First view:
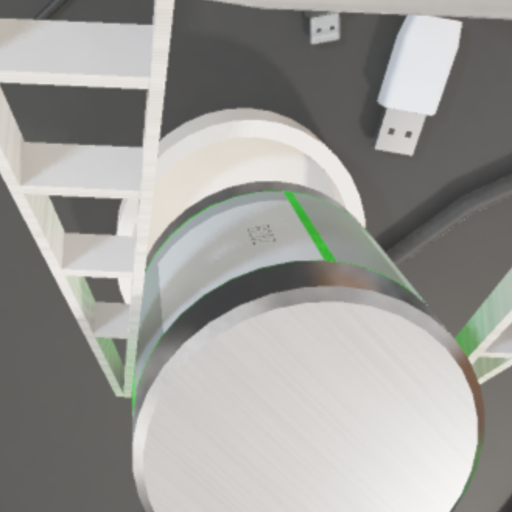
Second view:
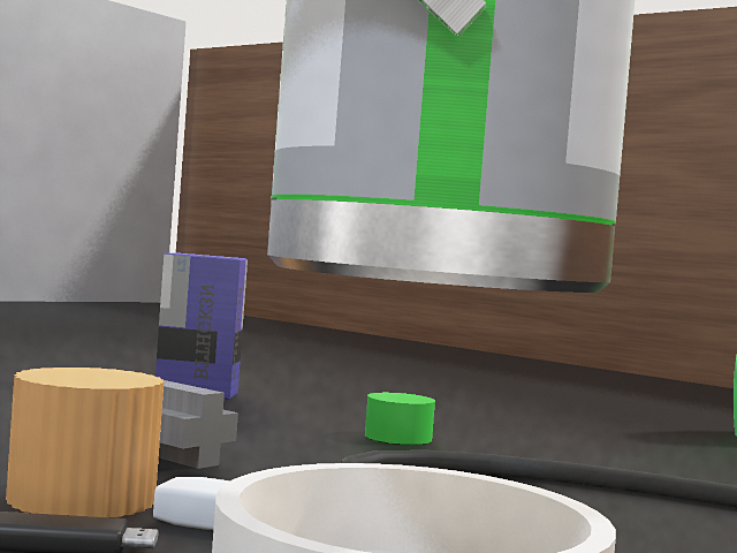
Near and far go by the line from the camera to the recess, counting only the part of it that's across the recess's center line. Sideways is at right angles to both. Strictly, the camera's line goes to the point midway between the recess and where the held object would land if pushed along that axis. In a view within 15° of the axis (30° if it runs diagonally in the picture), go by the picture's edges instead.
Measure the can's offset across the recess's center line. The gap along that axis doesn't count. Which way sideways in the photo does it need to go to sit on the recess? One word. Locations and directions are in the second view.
left
